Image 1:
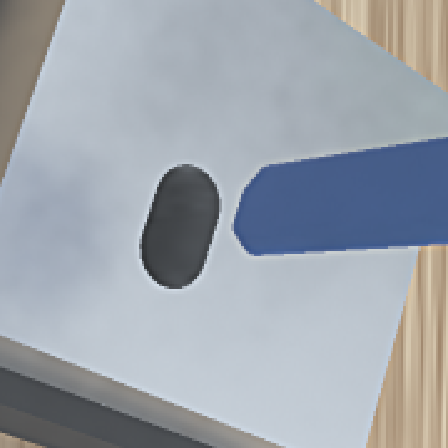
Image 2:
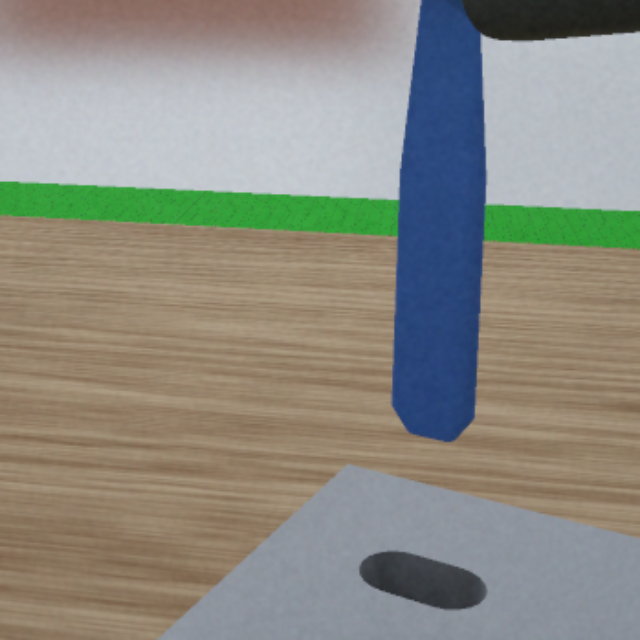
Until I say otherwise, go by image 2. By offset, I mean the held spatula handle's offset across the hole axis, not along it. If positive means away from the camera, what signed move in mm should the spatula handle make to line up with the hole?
-4.1 mm
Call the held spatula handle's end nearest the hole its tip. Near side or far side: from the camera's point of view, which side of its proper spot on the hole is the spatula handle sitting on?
Far side
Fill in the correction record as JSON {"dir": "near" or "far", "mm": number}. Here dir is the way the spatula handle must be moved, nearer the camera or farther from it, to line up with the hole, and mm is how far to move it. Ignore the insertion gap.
{"dir": "near", "mm": 4.1}
